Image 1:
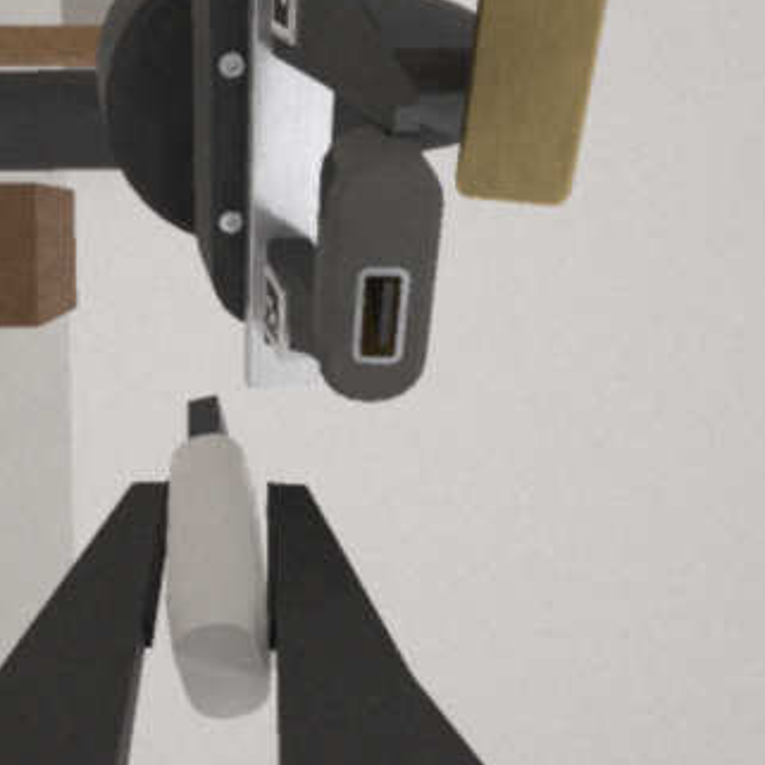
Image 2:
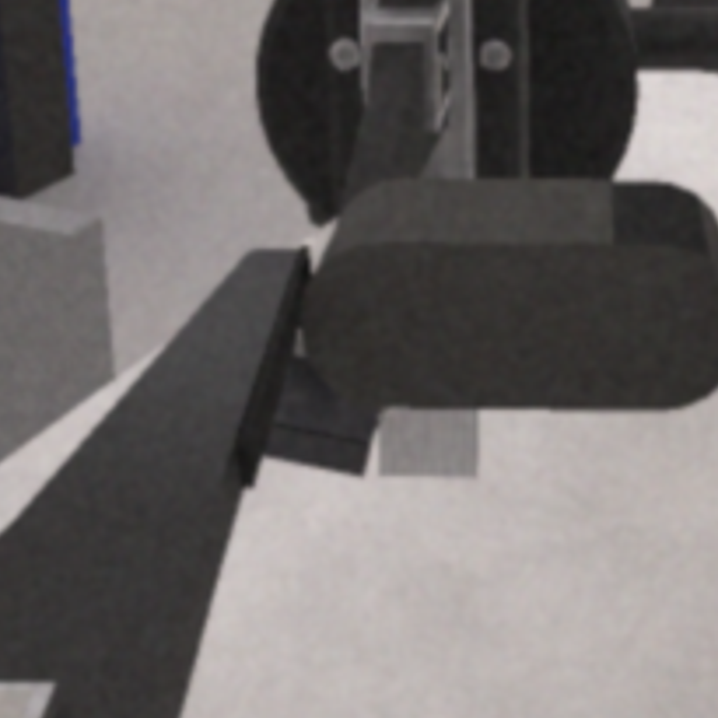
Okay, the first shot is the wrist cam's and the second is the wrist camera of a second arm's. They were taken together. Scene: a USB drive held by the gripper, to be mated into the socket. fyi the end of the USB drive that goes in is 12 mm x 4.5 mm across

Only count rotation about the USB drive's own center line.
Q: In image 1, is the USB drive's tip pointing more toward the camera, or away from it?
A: away

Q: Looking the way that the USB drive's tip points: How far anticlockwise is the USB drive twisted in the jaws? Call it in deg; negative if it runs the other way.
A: 13
